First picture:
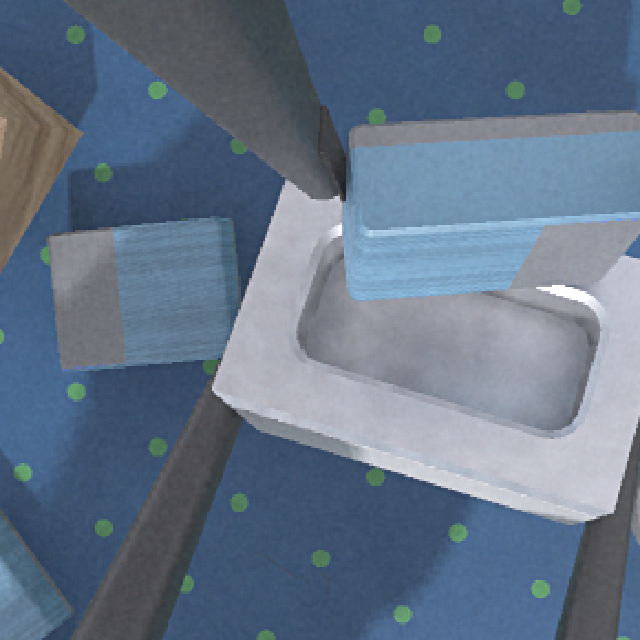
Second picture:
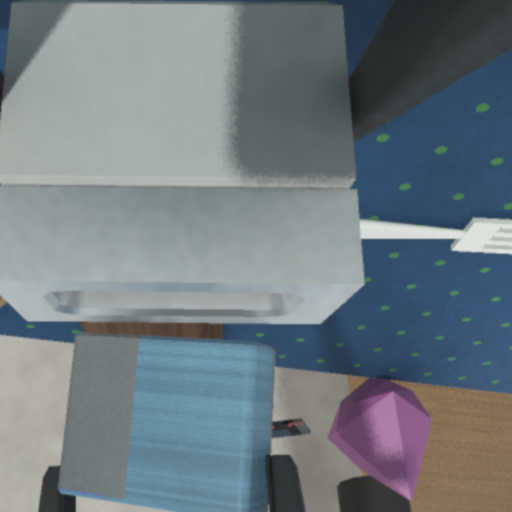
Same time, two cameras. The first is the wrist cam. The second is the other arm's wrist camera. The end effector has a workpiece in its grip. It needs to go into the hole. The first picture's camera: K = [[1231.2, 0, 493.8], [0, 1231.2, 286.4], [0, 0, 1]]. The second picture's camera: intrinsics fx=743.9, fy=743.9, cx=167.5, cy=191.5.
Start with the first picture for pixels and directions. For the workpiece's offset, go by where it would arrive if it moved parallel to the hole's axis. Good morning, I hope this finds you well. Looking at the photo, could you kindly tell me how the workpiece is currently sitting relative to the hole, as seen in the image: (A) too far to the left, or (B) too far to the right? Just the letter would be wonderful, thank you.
B
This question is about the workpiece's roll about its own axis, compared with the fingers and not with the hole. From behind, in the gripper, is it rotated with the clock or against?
against
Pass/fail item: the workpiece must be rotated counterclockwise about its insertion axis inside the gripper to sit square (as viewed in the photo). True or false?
False
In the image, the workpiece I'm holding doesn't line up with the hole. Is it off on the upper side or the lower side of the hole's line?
upper
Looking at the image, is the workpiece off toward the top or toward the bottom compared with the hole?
It's off toward the top of the image.
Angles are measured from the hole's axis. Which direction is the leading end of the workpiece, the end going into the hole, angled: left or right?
left
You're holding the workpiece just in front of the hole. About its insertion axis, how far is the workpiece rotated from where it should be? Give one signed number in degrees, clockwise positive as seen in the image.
-23.4°
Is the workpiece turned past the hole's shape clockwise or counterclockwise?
counterclockwise
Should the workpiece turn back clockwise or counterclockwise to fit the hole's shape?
clockwise
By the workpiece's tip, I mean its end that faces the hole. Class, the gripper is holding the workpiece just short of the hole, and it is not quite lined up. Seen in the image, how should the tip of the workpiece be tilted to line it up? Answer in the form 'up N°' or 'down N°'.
up 3.3°
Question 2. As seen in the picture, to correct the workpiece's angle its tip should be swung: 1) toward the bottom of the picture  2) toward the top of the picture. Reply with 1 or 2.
2
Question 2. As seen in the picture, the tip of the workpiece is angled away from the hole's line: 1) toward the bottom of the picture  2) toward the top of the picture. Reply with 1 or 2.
1
